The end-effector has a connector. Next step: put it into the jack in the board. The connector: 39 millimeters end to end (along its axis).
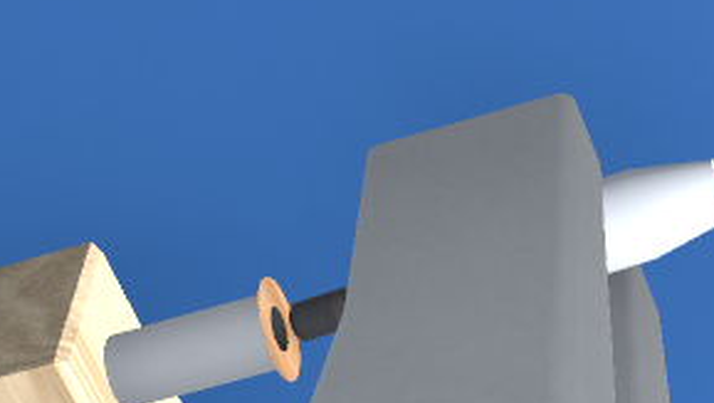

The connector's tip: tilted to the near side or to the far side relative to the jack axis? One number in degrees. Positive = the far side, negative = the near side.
-1
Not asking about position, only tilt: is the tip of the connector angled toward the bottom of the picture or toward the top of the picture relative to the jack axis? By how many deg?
2° down
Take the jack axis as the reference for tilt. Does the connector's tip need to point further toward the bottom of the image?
No
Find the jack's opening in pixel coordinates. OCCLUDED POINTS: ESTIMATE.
(278, 329)
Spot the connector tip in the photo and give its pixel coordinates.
(294, 324)
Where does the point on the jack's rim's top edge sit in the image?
(273, 306)
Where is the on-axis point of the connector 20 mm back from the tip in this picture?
(511, 255)
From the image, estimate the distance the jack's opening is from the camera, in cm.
18.8 cm
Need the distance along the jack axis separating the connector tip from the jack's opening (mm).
1.4
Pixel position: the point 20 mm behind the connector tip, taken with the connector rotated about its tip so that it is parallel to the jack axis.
(513, 264)
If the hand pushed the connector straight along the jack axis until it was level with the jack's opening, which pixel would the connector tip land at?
(279, 328)
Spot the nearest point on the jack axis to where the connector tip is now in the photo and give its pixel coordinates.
(294, 324)
